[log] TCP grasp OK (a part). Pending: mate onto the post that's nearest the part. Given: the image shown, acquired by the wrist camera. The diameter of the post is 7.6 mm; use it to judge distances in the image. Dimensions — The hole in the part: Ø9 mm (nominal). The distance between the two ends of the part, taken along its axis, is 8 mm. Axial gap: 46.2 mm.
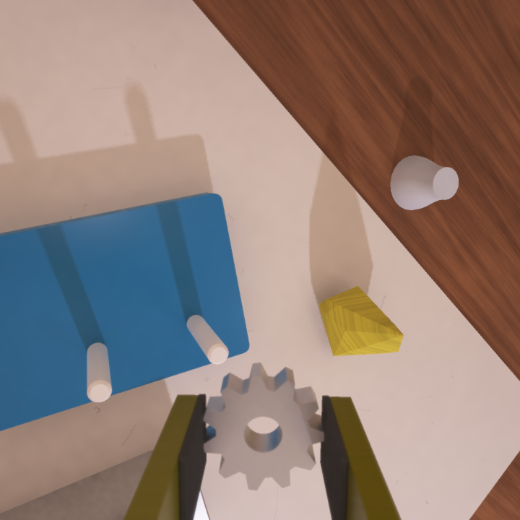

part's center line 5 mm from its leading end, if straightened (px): (270, 427)
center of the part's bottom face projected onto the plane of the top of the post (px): (215, 352)

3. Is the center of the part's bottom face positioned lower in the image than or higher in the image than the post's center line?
higher
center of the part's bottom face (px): (263, 417)
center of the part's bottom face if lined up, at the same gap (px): (267, 420)
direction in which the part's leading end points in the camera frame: [0.01, -0.15, 0.99]
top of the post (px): (218, 354)

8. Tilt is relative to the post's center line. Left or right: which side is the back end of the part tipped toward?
Left
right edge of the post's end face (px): (226, 353)
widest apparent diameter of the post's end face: 17 px
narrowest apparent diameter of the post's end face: 15 px
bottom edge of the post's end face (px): (219, 362)
